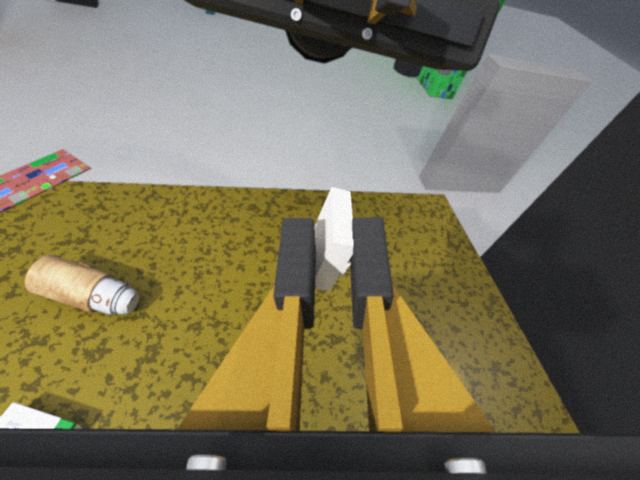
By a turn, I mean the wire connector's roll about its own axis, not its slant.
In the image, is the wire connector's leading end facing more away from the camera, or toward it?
away
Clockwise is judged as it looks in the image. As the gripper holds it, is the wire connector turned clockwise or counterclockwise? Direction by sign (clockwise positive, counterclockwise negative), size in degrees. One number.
19
